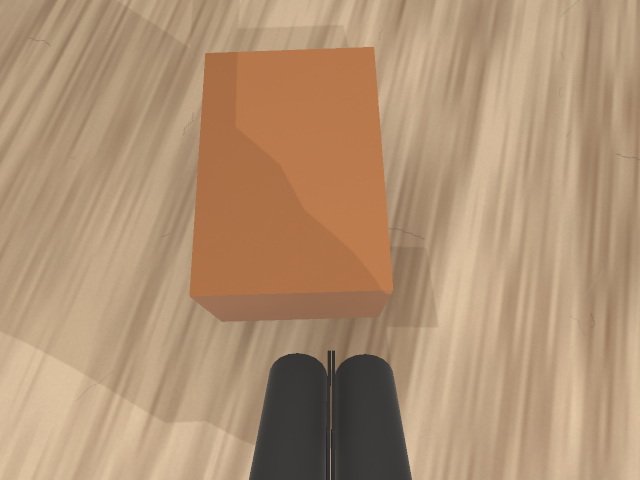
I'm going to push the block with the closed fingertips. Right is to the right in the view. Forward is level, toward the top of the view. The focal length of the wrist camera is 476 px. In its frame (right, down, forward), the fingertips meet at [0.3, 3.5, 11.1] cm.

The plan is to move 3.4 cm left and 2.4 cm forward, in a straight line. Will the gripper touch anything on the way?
Yes
